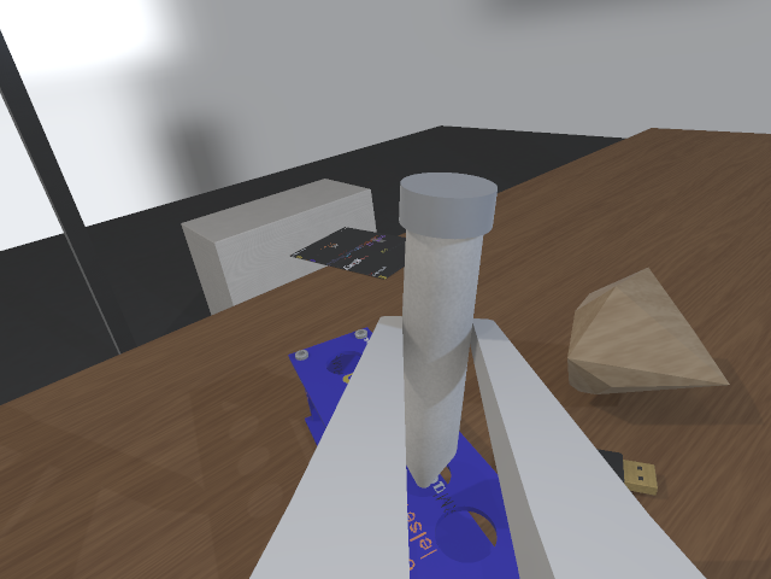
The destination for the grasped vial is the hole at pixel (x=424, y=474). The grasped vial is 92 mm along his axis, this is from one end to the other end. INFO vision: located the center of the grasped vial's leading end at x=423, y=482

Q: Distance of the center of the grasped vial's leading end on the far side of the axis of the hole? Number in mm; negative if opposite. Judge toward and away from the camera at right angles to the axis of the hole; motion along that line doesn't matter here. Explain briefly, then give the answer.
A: Bottom at x=423, y=482, hole at x=424, y=474
Gap along the axis ≈ 9.8 mm
Pushed straight in, it lands at x=425, y=503
Its miss has a component of 29.4 px nearer to the camera
Scale that way ≈ 2.55 px/mm
Offset = 29.4 / 2.55 = 11.5 mm
So: -11.5

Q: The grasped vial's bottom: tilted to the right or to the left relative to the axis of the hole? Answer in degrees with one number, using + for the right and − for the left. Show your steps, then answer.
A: Bottom at x=423, y=482
50 mm back along its center line: x=434, y=345
If it were straight, that would be at x=407, y=347
The difference has a component of 27.4 px to the right
At about 3.87 px/mm, that's 27.4 / 3.87 = 7.1 mm
Its rear end leans asin(7.1 / 50) = 8° that way, so its bottom points to the left
So: -8

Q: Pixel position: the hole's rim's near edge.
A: x=426, y=496

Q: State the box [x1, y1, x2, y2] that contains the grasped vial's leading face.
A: [416, 476, 430, 487]

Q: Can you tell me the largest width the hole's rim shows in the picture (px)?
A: 54 px

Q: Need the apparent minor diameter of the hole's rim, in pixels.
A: 43 px

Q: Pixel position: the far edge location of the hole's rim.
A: x=421, y=453

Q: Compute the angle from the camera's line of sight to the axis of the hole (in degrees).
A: 41°

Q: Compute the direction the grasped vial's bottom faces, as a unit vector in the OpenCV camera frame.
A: [-0.02, 0.89, 0.46]

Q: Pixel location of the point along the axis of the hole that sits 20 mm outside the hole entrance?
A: x=418, y=429

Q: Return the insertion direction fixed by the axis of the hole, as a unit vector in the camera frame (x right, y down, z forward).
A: [0.12, 0.88, 0.46]

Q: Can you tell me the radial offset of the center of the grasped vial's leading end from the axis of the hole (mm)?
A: 11.5 mm
